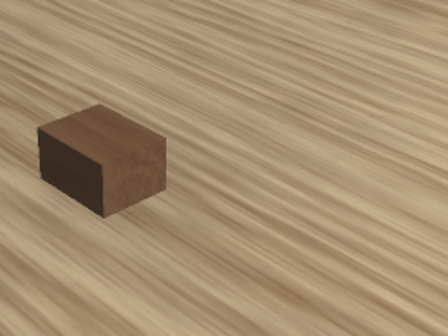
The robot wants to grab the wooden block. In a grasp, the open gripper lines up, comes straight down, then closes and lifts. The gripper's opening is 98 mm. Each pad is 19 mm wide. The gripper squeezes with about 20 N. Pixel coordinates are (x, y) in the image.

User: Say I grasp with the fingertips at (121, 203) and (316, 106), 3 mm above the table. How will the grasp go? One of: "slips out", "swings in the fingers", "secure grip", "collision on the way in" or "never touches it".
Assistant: collision on the way in
